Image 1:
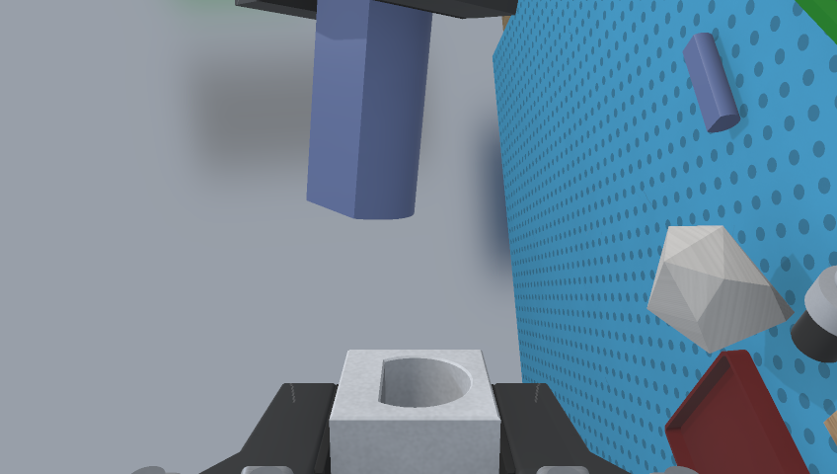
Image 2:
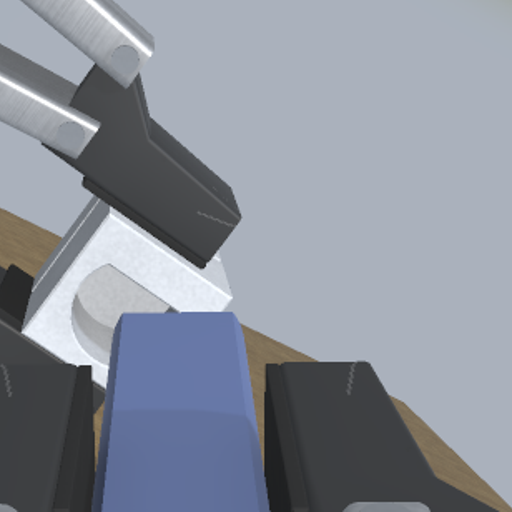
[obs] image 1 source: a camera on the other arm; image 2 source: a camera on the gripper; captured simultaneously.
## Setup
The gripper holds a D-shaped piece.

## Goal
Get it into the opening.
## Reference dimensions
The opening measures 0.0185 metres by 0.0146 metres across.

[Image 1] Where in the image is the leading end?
(357, 208)
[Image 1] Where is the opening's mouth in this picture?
(414, 379)
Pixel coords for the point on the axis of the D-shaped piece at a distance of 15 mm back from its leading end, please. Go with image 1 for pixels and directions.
(364, 111)
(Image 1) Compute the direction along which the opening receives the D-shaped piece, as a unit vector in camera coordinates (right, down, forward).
[0.00, 0.98, 0.21]
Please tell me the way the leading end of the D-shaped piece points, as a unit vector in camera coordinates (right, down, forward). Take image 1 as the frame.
[-0.09, 0.97, 0.21]
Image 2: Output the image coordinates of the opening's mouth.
(127, 316)
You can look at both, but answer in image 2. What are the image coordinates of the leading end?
(178, 347)
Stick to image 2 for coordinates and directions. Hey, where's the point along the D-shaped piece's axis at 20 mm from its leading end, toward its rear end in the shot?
(179, 427)
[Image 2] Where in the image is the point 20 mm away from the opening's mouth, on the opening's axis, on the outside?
(127, 366)
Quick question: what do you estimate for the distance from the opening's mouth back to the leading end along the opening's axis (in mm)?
28.4 mm
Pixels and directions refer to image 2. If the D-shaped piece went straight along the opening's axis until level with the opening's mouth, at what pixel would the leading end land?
(168, 278)
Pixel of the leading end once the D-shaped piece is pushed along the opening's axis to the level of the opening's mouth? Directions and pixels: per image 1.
(360, 374)
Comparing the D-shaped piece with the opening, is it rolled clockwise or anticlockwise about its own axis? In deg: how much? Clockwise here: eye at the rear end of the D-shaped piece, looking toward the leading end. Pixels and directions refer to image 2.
anticlockwise, 37 degrees
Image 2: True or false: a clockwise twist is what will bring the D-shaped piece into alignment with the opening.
True
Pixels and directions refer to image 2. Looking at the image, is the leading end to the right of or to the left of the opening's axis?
right
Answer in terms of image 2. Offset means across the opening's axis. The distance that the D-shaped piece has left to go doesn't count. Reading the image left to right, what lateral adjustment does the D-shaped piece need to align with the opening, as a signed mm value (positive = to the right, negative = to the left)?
-7.2 mm
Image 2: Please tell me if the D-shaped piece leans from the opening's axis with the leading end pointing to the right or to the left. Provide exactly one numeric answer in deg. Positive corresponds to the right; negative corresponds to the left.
3
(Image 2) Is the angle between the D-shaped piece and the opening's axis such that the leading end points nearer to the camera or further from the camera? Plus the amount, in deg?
nearer, 4 degrees
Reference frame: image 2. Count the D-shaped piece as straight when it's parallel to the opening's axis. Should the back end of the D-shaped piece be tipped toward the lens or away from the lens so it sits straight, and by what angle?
Toward the lens, 4°
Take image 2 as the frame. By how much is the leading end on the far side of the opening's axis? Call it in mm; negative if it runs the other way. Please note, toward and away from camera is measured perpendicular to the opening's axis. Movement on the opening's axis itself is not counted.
-5.8
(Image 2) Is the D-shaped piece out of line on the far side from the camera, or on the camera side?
On the camera side, 5.8 mm.
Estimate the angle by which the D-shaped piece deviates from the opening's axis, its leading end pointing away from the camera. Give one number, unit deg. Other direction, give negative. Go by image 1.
0
